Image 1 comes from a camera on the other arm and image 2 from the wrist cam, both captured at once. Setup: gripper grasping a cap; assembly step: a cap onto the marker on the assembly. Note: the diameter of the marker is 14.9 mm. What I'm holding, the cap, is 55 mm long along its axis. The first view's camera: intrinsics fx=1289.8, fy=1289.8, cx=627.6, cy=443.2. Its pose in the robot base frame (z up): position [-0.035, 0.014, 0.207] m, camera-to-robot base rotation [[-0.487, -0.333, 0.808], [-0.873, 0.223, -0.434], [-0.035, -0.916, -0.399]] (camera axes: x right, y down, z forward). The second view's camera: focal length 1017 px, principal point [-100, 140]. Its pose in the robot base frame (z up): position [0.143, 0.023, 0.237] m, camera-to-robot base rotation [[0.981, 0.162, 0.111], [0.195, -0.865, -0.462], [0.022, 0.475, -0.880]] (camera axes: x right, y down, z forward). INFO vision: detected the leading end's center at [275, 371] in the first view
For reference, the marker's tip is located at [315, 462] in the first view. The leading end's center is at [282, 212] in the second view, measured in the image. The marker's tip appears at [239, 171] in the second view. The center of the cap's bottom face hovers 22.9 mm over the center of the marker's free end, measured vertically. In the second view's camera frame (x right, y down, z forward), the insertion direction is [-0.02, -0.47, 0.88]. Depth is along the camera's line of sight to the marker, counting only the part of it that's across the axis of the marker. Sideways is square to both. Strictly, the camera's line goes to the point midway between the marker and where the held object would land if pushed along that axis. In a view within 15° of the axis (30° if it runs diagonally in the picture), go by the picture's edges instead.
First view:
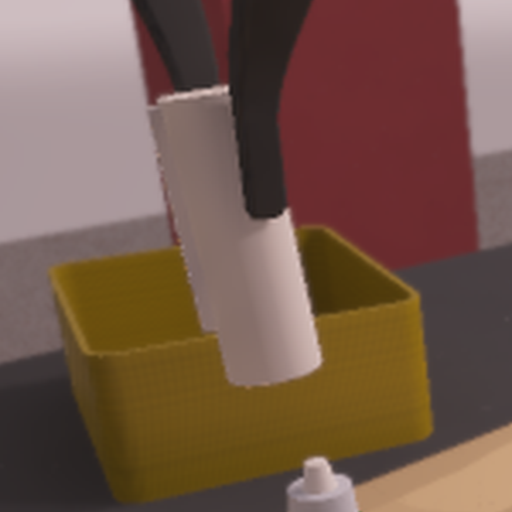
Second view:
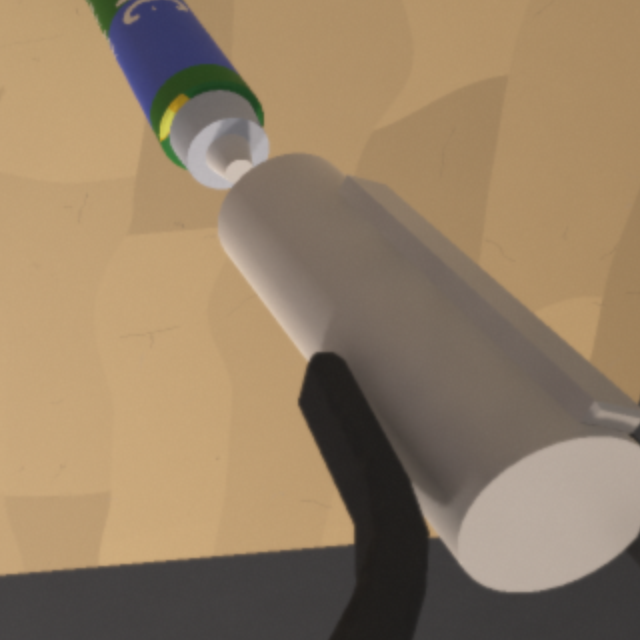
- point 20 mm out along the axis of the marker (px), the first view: [303, 373]
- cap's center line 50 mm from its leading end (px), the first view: [214, 117]
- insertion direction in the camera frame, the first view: [0.04, 0.92, 0.40]
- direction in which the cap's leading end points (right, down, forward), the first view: [0.13, 0.92, 0.36]
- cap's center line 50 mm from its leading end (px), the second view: [524, 479]
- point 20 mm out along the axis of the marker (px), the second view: [283, 242]
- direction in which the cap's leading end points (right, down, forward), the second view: [-0.11, -0.43, 0.90]
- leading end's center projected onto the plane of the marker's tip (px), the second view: [230, 134]
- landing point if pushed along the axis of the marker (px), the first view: [291, 475]
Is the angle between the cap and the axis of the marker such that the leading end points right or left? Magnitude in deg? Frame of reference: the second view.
left, 6°
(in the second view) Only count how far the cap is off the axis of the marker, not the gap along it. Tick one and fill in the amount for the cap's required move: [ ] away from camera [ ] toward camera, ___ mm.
Away from camera, 7 mm
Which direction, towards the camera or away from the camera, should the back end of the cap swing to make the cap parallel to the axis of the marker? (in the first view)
towards
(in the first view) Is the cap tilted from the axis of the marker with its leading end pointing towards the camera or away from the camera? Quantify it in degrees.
towards, 4°
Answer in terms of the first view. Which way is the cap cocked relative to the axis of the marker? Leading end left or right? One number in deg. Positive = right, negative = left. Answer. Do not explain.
4
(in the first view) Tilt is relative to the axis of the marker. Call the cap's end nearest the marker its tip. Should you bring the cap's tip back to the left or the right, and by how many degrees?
The left, 4°
